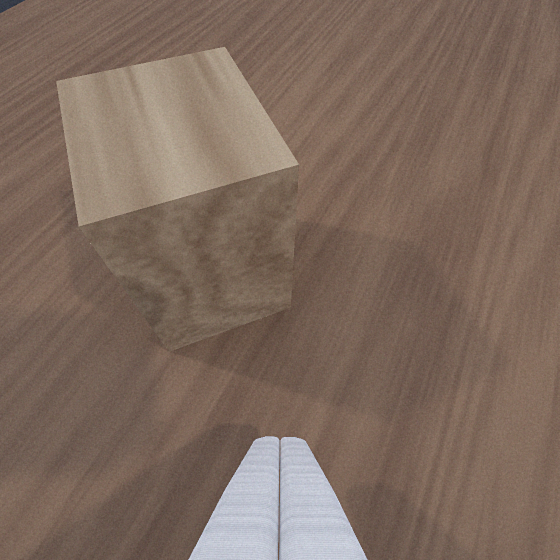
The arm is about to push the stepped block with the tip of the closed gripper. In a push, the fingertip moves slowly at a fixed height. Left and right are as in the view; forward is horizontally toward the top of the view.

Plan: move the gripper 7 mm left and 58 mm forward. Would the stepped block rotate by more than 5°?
Yes

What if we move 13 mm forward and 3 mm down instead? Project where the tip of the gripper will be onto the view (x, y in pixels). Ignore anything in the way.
(279, 393)
